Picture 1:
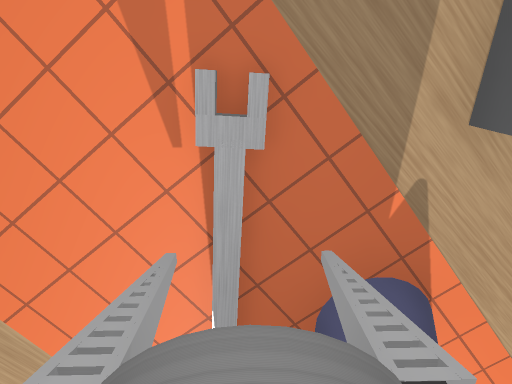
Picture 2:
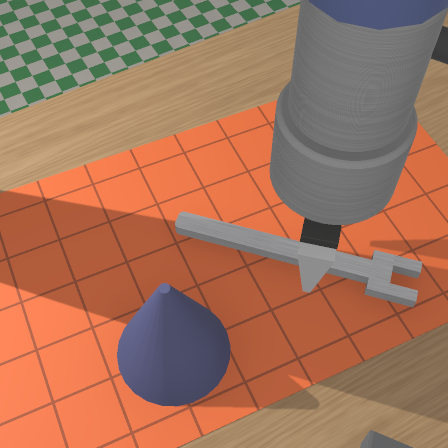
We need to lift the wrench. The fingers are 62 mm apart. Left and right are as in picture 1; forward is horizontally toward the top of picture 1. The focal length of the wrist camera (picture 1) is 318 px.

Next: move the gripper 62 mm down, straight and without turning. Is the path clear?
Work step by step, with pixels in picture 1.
Path of the gripper's tip: (249, 256) to (248, 201)
Height above the table: 37 mm to -25 mm
After 38 mm, a finger hits the table at (306, 213).
Answer: No.
